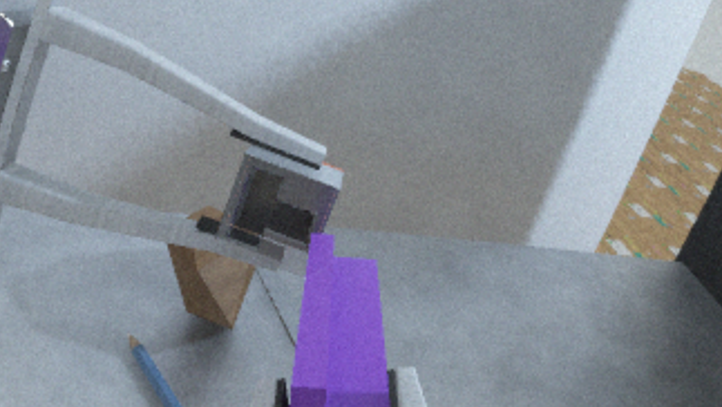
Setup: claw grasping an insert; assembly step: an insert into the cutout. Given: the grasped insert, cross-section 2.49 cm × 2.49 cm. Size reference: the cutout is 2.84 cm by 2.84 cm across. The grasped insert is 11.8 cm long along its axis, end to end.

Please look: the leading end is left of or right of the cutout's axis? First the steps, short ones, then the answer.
Leading end at [342, 267], cutout at [275, 216]
Gap along the axis ≈ 1.1 mm
Pushed straight in, it lands at [342, 266]
Its miss has a component of 77.4 px right
Scale that way ≈ 2.67 px/mm
Offset = 77.4 / 2.67 = 29.0 mm
Final answer: Right
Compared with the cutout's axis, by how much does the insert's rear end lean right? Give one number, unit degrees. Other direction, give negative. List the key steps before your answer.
Leading end at [342, 267]
50 mm back along its center line: [341, 321]
If it were straight, that would be at [337, 317]
The difference has a component of 5.3 px right
At about 3.14 px/mm, that's 5.3 / 3.14 = 1.7 mm
Its rear end leans asin(1.7 / 50) = 2° that way, so its leading end points left
Final answer: 2
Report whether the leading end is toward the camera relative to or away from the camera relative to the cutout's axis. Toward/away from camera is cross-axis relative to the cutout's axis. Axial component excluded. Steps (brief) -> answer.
Leading end at [342, 267], cutout at [275, 216]
Gap along the axis ≈ 1.1 mm
Pushed straight in, it lands at [342, 266]
Its miss has a component of 31.0 px away from the camera
Scale that way ≈ 2.55 px/mm
Offset = 31.0 / 2.55 = 12.2 mm
Final answer: Away
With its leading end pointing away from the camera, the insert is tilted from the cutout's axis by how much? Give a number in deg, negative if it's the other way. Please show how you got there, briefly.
If it were straight, the insert would be seen about 19° from end-on
It's seen about 20° from end-on
Its rear end leans 20 - 19 = 1° away from the camera, so its leading end points toward the camera
Final answer: -1
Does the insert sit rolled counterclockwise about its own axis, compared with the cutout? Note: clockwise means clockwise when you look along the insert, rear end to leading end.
Yes
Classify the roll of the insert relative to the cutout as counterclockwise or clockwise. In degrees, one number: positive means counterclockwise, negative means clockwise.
17
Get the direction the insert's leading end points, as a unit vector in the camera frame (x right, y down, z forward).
[-0.06, -0.36, 0.93]
